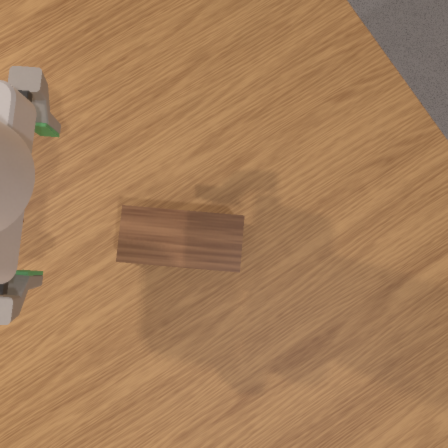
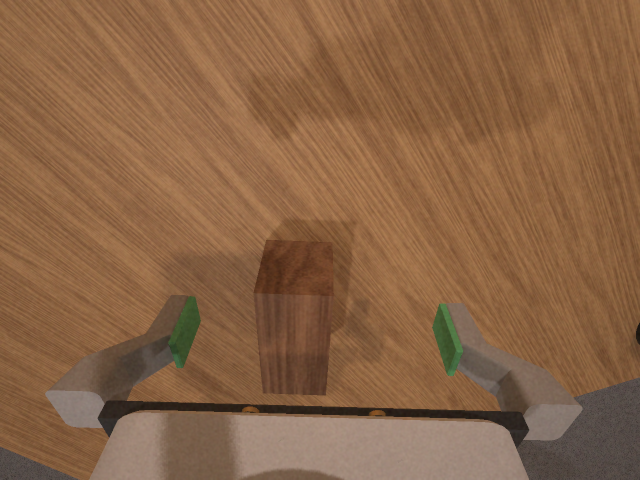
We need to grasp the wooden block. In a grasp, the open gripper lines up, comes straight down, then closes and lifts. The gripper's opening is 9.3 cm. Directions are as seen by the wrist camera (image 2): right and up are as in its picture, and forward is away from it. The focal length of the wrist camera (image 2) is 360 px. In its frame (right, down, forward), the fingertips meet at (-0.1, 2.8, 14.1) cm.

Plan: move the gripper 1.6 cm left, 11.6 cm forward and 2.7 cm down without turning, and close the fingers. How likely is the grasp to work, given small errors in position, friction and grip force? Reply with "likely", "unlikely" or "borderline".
likely
